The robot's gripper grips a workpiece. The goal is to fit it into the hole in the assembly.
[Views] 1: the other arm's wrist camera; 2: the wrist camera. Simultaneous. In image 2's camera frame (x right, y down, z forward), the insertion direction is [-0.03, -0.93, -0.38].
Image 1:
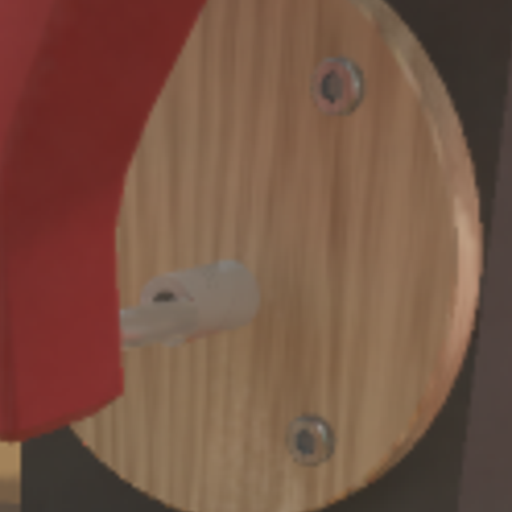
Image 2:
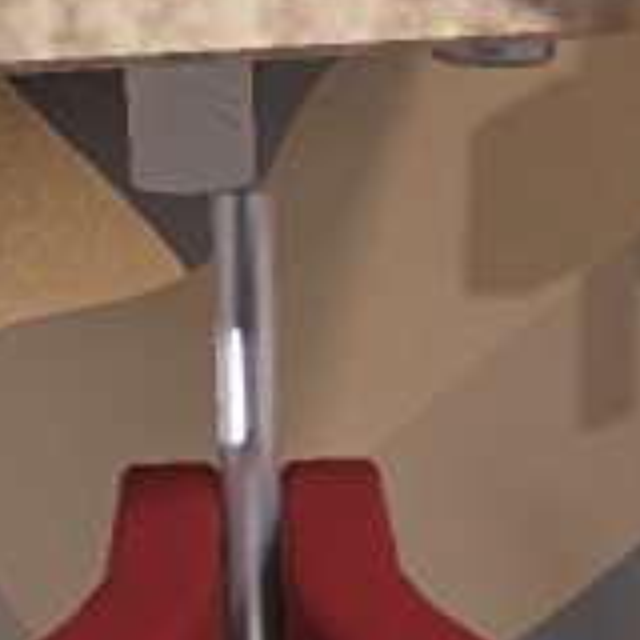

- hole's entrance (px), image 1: x=166, y=310
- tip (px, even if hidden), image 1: x=187, y=316
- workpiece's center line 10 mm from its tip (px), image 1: x=130, y=328
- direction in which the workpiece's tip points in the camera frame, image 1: [0.59, -0.23, 0.77]
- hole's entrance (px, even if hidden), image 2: x=192, y=180
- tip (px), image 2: x=242, y=181
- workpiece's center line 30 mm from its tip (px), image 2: x=253, y=588
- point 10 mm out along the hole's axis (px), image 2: x=198, y=322
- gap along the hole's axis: 0.2 mm
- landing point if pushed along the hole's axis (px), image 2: x=241, y=178
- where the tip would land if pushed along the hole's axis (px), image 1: x=188, y=316

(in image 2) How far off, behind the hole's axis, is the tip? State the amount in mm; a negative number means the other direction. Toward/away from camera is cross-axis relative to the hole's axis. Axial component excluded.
0.2

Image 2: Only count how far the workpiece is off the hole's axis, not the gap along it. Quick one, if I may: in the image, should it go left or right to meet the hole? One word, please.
left

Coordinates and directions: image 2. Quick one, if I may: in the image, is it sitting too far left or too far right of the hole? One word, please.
right

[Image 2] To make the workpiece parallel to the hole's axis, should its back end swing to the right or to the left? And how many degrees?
0 deg

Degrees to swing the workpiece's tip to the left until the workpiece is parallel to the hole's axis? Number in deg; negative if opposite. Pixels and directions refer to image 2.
0

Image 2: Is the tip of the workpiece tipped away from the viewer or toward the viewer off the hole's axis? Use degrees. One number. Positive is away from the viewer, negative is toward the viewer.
2
